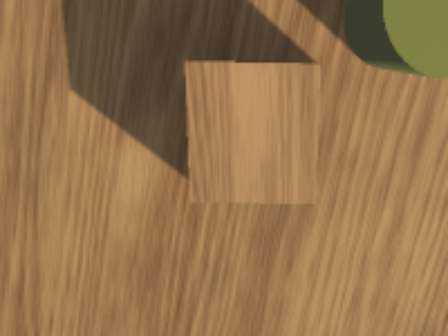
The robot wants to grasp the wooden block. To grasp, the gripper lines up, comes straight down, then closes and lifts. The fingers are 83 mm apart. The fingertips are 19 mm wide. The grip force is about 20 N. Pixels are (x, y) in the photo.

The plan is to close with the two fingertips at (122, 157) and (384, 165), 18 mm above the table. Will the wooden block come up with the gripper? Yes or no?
Yes
